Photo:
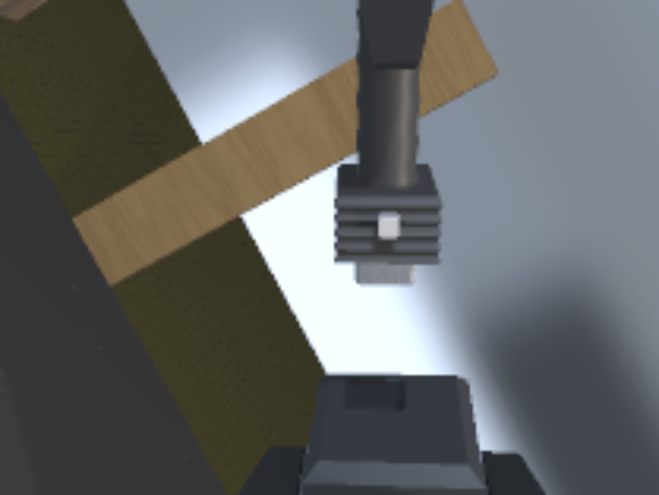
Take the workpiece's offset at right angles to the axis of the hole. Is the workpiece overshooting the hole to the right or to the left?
right
